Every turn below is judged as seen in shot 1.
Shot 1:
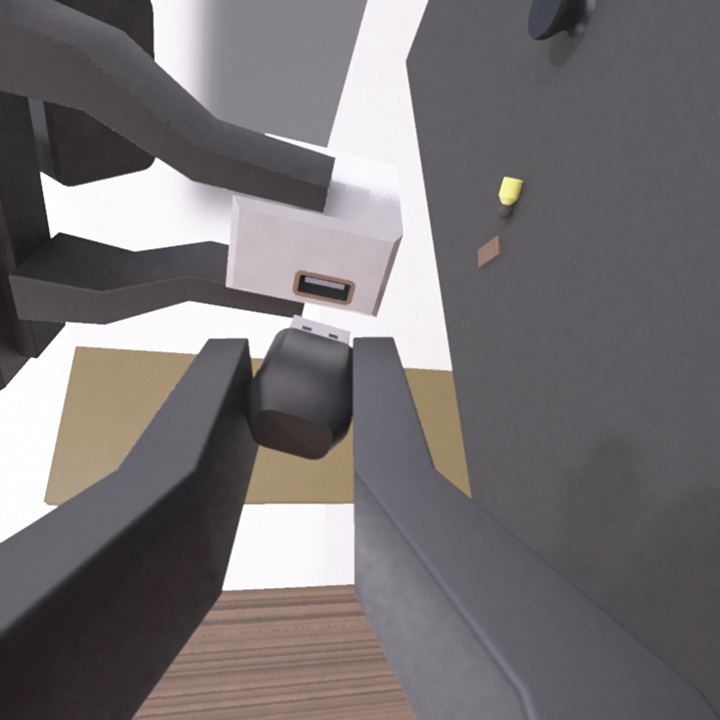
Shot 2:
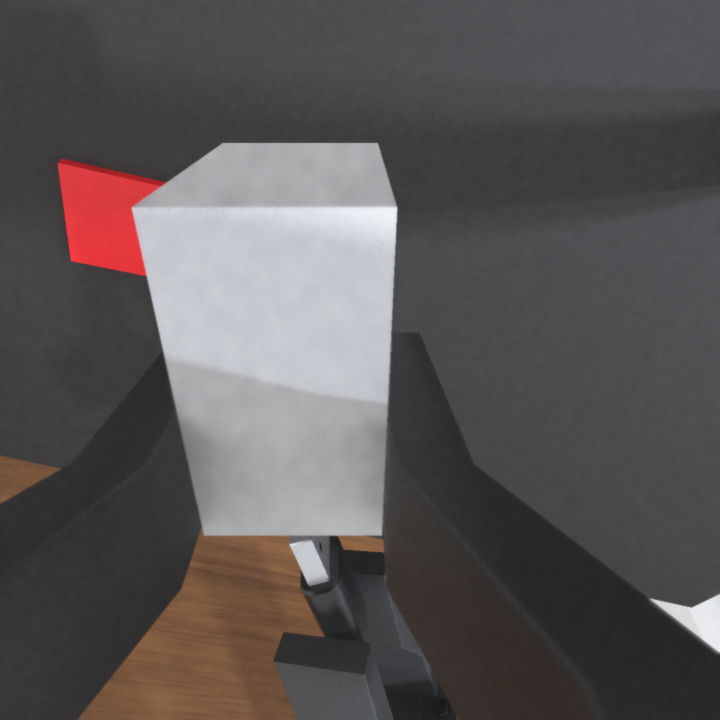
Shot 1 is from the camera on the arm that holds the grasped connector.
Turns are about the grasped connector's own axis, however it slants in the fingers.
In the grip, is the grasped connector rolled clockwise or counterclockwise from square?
Clockwise
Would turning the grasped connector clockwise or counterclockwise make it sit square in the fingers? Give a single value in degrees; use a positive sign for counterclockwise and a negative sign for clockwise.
17
